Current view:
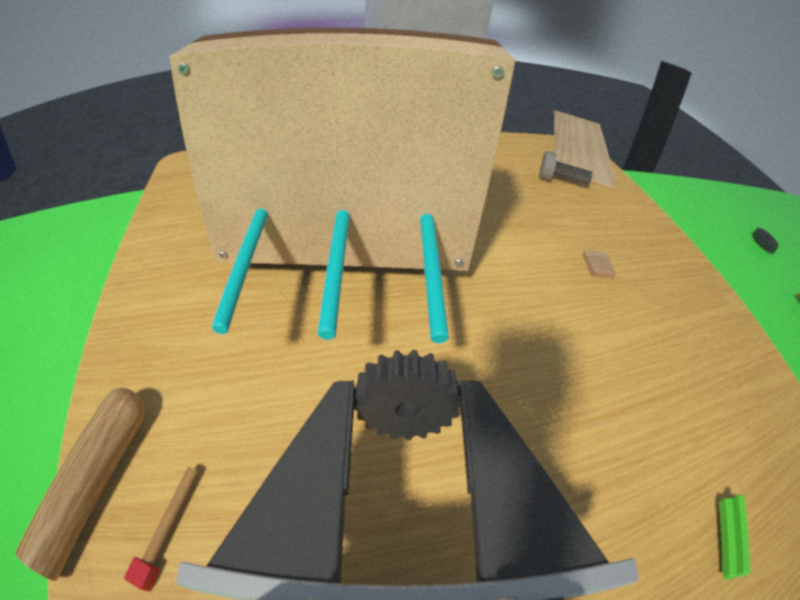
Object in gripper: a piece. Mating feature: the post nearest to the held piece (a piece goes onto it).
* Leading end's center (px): (407, 386)
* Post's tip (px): (439, 339)
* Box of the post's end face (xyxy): [432, 334, 447, 343]
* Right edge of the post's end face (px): (447, 338)
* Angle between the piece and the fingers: 9 degrees
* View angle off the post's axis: 53 degrees
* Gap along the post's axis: 18.1 mm
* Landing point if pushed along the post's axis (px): (405, 336)
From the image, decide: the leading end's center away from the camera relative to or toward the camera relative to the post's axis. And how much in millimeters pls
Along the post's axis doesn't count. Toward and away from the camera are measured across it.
Toward, 2.7 mm
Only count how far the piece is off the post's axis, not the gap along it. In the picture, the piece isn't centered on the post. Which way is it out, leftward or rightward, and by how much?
Leftward, 10.5 mm
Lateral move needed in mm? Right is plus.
10.5 mm
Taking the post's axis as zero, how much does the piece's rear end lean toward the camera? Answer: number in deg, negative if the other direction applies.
+11
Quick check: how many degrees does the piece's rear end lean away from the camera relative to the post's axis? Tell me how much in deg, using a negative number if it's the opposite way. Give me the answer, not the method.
-11
